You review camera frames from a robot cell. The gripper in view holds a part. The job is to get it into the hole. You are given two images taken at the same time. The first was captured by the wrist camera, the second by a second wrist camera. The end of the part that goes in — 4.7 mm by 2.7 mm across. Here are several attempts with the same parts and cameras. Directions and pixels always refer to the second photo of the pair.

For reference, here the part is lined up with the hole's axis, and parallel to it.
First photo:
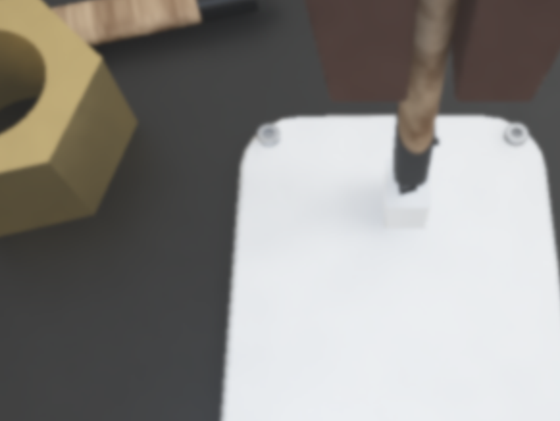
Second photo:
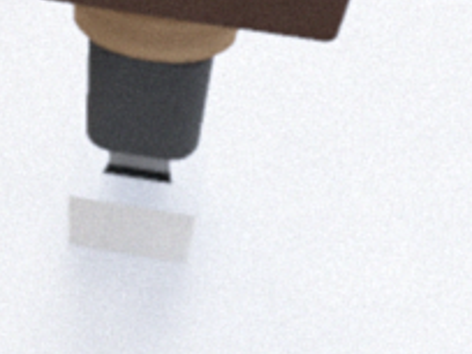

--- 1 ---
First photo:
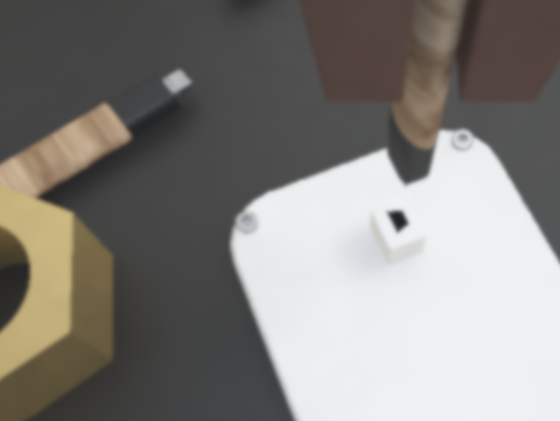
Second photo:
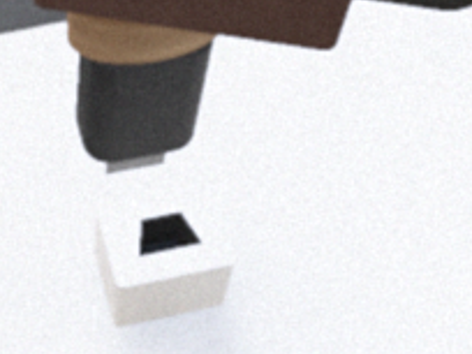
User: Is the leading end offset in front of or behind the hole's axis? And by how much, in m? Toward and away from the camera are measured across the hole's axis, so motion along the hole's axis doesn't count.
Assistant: 0.0010 m behind

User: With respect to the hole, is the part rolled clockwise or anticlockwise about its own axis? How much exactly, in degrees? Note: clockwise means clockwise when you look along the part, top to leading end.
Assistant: 1 deg clockwise

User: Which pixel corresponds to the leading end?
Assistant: (130, 155)

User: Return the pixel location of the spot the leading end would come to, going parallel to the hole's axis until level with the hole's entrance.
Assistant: (125, 216)

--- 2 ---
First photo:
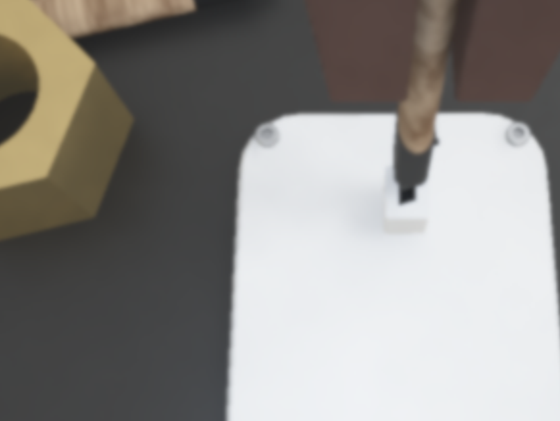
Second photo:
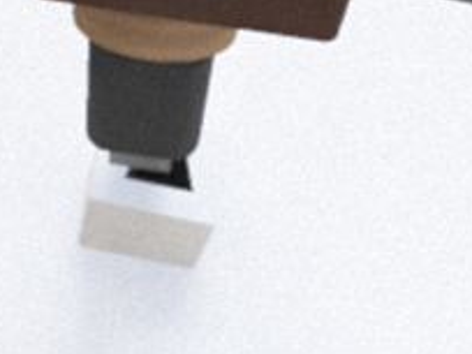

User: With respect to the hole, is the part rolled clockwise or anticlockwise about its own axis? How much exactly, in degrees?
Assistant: 1 deg anticlockwise

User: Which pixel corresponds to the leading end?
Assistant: (141, 153)

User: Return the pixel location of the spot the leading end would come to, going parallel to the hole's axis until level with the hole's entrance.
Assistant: (138, 160)
